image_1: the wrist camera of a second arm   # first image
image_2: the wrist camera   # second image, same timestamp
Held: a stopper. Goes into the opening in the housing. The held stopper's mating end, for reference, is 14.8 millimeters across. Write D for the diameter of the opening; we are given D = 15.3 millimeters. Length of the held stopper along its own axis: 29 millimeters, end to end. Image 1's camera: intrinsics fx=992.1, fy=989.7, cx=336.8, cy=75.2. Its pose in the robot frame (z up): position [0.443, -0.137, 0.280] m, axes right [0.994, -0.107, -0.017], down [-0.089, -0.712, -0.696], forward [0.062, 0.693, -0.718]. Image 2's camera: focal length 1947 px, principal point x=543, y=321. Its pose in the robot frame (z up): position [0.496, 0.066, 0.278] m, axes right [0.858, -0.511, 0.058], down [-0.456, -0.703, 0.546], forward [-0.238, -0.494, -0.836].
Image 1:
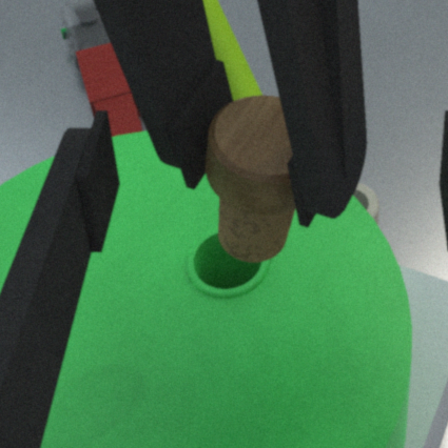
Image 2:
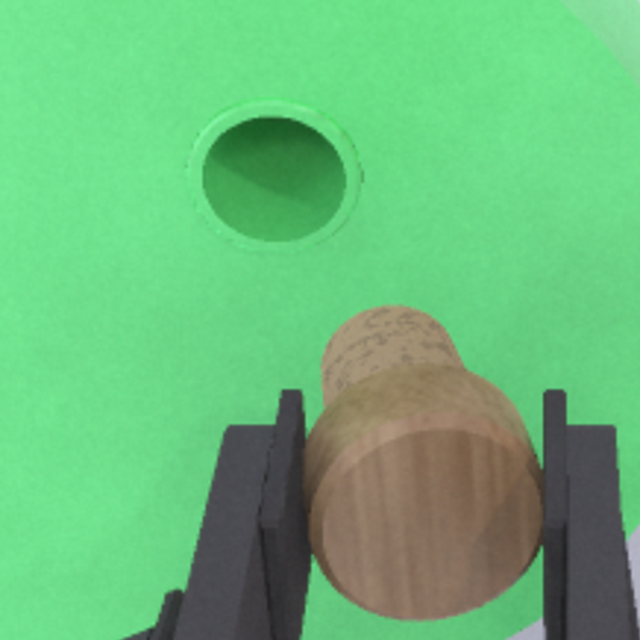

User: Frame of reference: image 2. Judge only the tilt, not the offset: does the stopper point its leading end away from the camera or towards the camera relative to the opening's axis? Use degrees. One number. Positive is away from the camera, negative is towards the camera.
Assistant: 7
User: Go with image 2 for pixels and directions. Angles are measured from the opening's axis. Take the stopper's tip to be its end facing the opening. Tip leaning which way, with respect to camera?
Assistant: Away from the camera.
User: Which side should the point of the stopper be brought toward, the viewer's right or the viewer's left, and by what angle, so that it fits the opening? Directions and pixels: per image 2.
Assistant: The viewer's right, 7°
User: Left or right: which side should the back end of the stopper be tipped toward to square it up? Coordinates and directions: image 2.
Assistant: Left
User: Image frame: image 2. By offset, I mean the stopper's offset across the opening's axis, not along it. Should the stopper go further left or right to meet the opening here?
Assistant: left
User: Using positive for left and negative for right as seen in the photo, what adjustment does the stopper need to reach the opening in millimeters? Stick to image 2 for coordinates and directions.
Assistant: +12.8 mm
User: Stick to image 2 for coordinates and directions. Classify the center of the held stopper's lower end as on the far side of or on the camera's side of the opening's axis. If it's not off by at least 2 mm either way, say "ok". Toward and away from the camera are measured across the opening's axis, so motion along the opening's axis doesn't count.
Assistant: Far side
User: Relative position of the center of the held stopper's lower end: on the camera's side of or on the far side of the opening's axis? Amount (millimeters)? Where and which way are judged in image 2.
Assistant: 5.4 mm to the far side
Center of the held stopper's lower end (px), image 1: x=252, y=233
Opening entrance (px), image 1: x=227, y=259
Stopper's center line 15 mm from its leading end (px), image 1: x=260, y=184
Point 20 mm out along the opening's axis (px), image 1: x=218, y=204
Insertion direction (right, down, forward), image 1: [0.02, 0.70, 0.72]
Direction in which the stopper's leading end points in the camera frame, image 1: [-0.16, 0.71, 0.68]
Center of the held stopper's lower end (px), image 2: x=389, y=366
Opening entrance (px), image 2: x=274, y=180
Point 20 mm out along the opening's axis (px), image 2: x=262, y=280
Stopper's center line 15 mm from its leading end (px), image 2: x=410, y=443
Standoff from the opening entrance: 25.6 mm
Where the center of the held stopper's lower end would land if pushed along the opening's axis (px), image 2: x=390, y=232
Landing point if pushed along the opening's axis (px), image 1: x=262, y=303
